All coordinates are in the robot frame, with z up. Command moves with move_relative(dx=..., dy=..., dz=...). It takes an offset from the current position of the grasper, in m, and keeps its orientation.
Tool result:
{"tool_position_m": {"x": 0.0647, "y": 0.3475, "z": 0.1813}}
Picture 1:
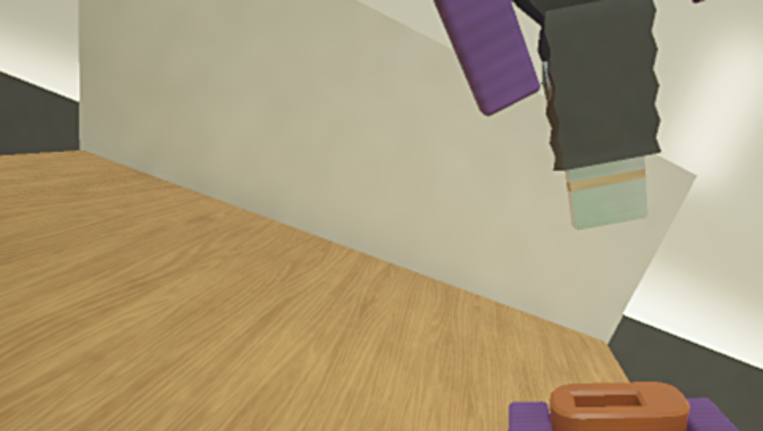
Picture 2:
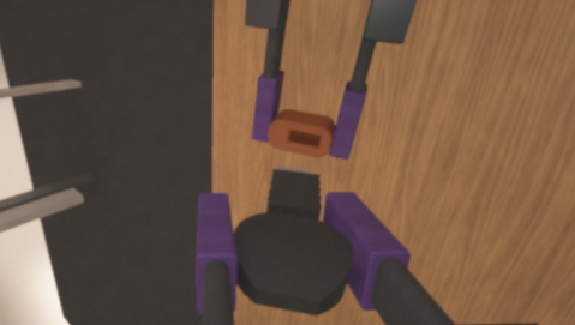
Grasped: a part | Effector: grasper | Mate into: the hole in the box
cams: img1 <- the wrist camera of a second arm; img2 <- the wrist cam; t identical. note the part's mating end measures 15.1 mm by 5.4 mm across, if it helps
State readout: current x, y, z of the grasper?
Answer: {"x": 0.0647, "y": 0.3475, "z": 0.1813}
